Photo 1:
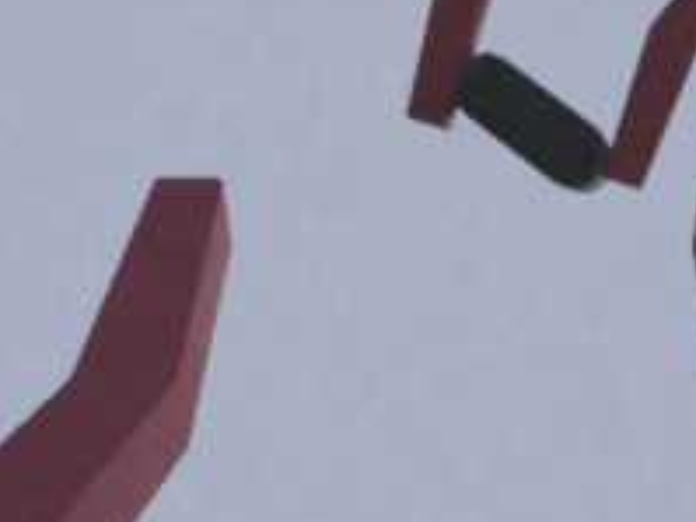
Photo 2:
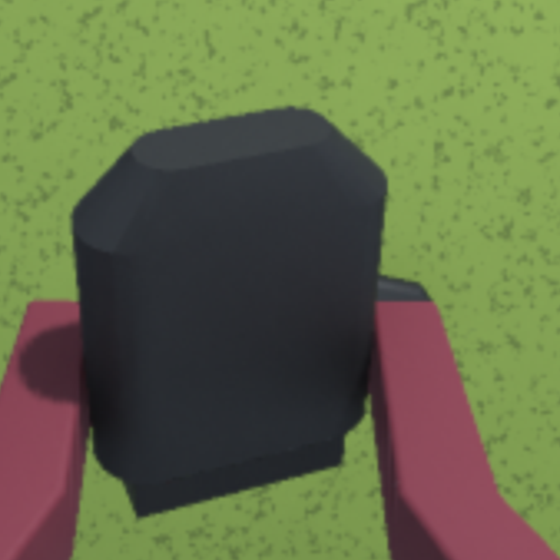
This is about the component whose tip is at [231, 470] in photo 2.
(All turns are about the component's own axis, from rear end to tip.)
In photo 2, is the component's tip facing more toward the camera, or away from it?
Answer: Away

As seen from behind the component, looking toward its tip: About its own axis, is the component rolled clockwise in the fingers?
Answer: No

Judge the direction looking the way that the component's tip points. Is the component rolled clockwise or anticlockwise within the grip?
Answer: Anticlockwise

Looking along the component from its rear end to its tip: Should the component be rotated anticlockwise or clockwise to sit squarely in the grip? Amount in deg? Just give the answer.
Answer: Clockwise, 20 degrees
